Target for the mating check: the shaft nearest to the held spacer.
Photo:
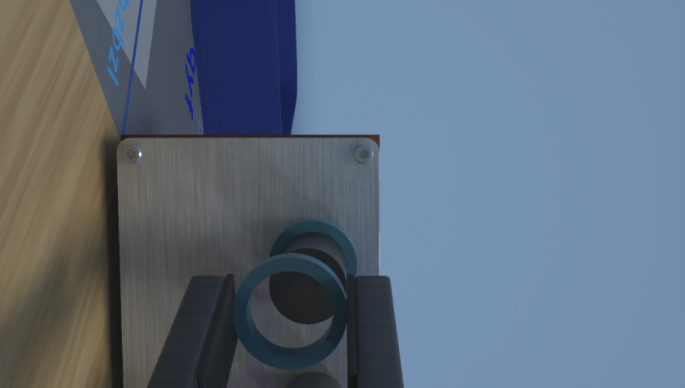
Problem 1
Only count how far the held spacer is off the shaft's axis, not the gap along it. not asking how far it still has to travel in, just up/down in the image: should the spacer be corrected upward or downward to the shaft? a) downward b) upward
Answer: b
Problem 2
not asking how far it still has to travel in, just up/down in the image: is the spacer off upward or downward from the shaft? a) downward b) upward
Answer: a
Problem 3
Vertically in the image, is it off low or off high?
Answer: Low
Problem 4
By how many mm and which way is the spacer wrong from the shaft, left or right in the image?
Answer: 4 mm left
